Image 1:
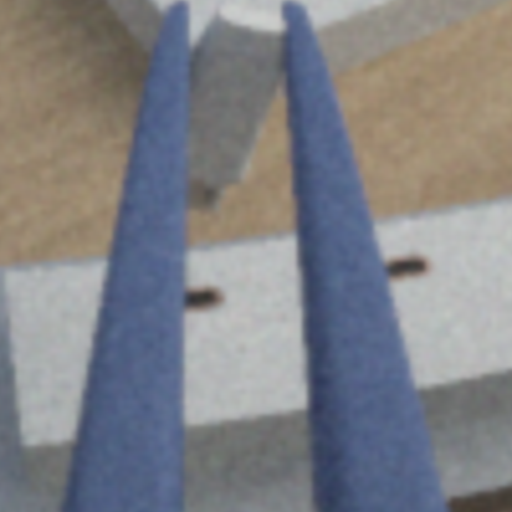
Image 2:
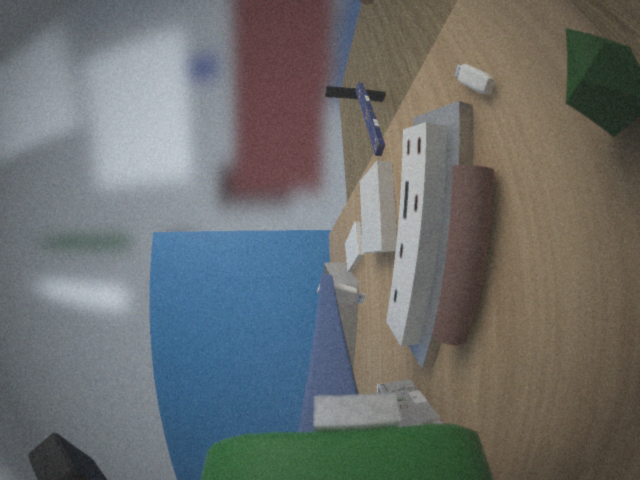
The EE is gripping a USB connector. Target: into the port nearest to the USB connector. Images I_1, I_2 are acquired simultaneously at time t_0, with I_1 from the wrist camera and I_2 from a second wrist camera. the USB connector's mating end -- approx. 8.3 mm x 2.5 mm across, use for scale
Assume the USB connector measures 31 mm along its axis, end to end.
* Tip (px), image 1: (189, 205)
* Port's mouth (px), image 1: (190, 300)
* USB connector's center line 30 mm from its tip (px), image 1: (249, 27)
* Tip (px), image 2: (363, 299)
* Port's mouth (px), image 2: (395, 296)
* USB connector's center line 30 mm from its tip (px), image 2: (321, 287)
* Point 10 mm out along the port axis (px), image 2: (382, 297)
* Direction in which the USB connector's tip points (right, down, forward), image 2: [0.95, 0.30, 0.03]
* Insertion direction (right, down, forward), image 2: [1.00, -0.01, 0.10]
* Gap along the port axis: 23.5 mm
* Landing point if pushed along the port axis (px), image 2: (395, 297)
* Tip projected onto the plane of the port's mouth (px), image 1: (187, 304)
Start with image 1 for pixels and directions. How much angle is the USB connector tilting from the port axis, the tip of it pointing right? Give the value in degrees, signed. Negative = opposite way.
-14
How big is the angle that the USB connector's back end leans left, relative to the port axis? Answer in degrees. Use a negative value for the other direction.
-14
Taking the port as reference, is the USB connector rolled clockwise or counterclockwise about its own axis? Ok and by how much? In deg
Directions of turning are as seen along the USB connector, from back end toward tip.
Hard to tell from this view: probably between 20° clockwise and 9° counterclockwise. A closer look or another angle would help.
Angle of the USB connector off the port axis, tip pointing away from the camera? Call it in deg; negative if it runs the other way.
-11
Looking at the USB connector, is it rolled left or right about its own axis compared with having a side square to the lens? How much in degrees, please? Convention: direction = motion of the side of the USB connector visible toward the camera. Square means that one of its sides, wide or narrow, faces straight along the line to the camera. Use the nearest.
Hard to tell from this view: probably between 10° left and 19° right. I'd look again from closer, or from another side.
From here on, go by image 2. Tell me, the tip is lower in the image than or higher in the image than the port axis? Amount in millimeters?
Lower, 0.8 mm
